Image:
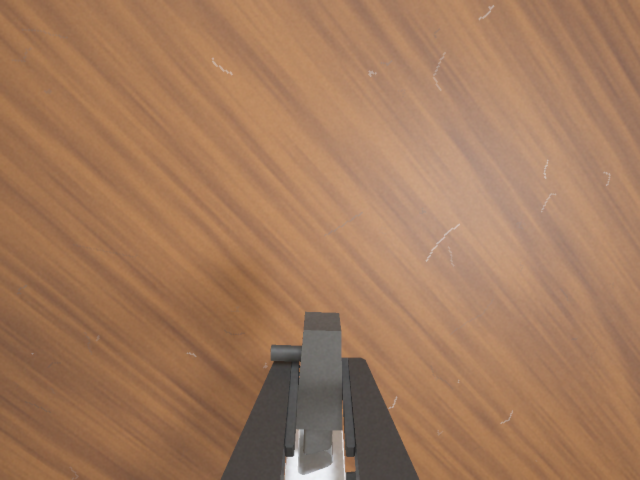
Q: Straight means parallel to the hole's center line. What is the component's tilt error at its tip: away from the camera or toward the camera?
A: The tip is off by 11° toward the camera.
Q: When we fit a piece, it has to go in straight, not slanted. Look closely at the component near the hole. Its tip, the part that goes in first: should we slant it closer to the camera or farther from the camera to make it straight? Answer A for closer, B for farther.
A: B
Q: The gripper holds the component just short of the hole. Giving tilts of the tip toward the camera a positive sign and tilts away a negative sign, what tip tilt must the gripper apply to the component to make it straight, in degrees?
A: -11°
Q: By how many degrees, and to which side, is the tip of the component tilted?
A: 2° to the left
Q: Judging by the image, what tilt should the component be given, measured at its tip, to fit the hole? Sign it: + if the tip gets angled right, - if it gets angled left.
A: 2°
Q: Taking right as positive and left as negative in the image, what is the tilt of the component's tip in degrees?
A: -2°
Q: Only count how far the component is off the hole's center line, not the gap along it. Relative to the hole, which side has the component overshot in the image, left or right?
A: Right
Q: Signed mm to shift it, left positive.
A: 0.7 mm
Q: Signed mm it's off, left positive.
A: -0.7 mm
